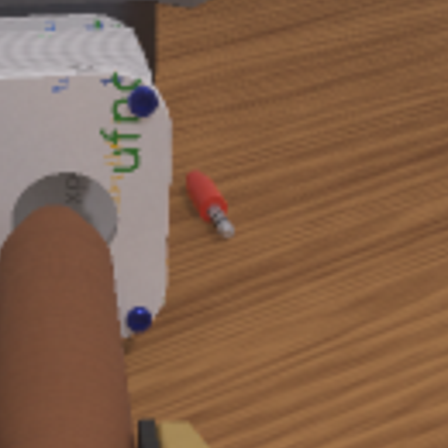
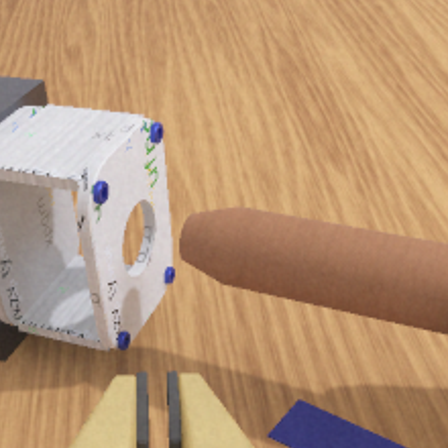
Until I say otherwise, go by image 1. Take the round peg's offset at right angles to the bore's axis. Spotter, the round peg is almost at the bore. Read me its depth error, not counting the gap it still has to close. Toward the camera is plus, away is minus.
+5.4 mm
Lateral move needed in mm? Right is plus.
2.3 mm
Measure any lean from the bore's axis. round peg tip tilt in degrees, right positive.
2.9
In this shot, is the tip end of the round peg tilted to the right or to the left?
It's tilted to the right.
